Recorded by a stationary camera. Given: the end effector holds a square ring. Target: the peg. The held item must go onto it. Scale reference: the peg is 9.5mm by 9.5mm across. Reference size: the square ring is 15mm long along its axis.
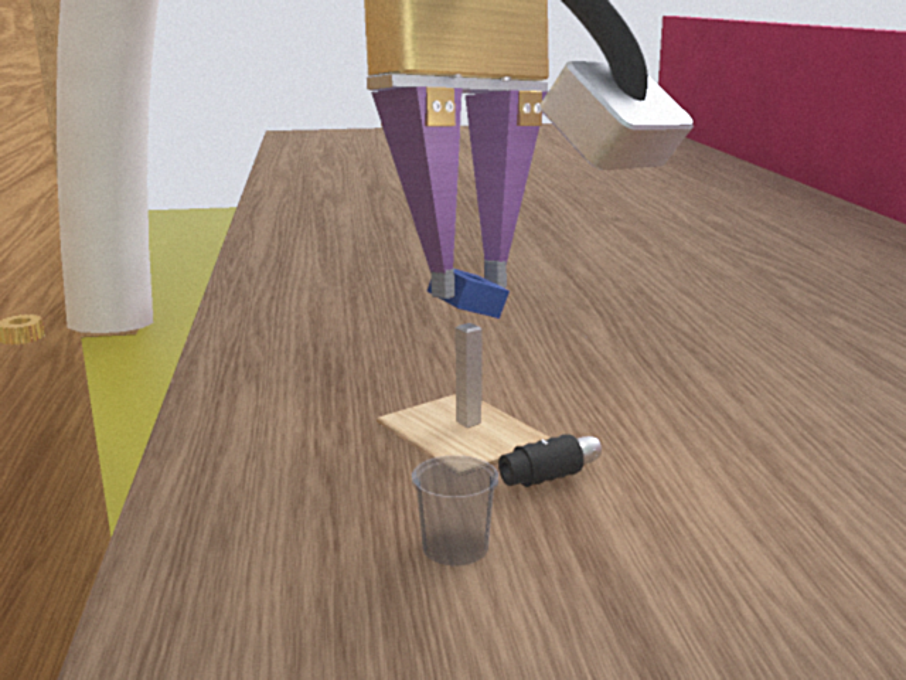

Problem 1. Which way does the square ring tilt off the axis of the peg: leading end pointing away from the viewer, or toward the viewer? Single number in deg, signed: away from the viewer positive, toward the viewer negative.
-11
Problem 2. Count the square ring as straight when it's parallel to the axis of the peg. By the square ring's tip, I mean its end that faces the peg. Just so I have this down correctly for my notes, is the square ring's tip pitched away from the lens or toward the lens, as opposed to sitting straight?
Toward
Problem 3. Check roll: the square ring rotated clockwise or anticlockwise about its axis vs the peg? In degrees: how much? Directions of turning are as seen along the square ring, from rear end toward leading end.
clockwise, 1°
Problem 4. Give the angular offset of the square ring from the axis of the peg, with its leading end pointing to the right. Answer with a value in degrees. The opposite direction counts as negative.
-20
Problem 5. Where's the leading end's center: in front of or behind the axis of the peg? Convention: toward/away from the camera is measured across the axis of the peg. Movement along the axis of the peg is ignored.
behind
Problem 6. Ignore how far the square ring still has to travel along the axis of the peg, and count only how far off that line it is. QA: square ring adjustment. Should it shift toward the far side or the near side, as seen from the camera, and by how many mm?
Near side, 3.4 mm
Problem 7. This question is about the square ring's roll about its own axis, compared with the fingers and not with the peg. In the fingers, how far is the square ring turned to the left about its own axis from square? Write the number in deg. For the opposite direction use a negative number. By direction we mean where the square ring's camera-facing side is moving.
11
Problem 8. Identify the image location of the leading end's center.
[462, 305]
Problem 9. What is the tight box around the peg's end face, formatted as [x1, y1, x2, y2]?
[458, 322, 478, 329]
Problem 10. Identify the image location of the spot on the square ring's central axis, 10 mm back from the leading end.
[469, 286]
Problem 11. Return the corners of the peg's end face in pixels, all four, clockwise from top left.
[458, 325], [470, 322], [478, 326], [467, 329]
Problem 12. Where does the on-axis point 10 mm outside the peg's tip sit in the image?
[468, 306]
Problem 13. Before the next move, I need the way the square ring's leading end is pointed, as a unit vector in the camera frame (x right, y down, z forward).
[-0.34, 0.93, 0.15]
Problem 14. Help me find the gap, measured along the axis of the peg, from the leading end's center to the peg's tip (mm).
9.8 mm
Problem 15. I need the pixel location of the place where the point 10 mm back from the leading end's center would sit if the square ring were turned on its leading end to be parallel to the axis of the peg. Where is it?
[462, 286]
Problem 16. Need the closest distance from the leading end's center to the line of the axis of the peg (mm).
4.5 mm
